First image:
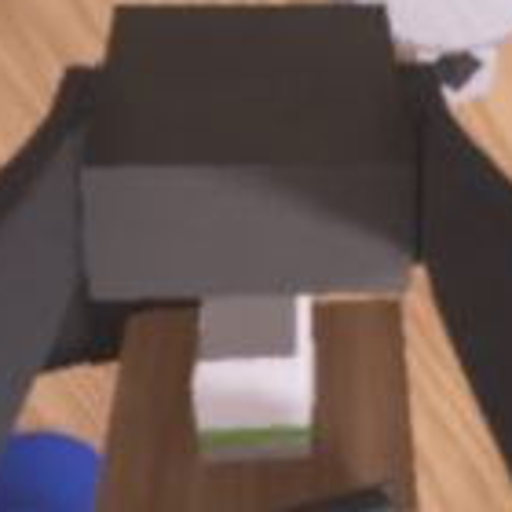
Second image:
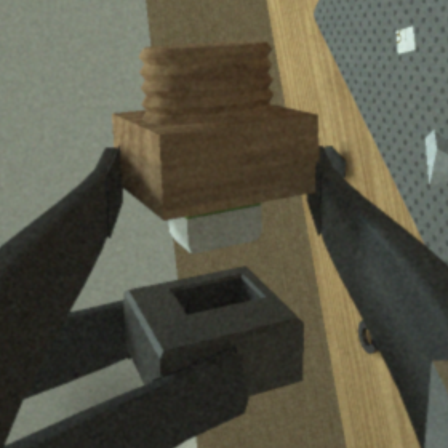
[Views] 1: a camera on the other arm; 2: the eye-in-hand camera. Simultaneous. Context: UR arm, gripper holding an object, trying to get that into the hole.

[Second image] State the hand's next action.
Tilt the object's rear end 2° right and 3° to the near side, pivoting on its tip. Turn it 2° clockwise, as seen from its rear end. Move the object 5.3 mm to the far side. Then slide it straight in.
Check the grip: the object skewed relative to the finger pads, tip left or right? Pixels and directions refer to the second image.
Right
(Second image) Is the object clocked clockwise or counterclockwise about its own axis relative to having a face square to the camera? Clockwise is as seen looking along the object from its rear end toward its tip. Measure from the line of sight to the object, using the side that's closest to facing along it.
Counterclockwise
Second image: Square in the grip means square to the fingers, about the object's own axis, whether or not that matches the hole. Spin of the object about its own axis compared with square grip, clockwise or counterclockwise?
Counterclockwise
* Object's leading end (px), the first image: (251, 312)
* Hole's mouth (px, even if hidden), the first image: (287, 185)
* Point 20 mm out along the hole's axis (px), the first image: (287, 309)
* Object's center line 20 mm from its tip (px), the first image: (262, 428)
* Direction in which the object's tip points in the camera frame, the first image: [-0.06, -0.92, -0.39]
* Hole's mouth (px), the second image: (216, 292)
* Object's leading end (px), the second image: (215, 240)
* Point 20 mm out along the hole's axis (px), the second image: (215, 228)
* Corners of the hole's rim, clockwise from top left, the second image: (171, 289), (241, 274), (262, 296), (188, 313)
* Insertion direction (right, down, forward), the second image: [0.01, 0.99, 0.16]
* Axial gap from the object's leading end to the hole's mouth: 18.8 mm
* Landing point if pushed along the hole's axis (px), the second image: (216, 301)
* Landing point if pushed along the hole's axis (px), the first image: (249, 194)
